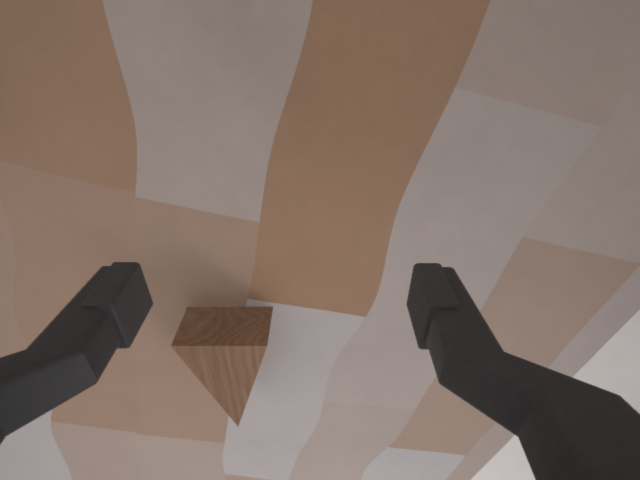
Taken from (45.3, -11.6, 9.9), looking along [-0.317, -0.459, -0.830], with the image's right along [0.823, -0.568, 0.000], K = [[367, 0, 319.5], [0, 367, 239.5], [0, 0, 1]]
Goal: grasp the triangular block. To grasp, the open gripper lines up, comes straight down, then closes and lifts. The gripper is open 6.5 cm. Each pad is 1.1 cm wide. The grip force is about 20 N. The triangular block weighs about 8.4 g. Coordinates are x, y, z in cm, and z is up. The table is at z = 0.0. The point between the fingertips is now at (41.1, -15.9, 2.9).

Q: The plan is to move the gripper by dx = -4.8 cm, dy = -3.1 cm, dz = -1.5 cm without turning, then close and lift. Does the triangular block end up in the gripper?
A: Yes

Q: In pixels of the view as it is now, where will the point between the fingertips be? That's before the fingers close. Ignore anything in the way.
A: (231, 368)

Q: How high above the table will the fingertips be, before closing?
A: 1.5 cm
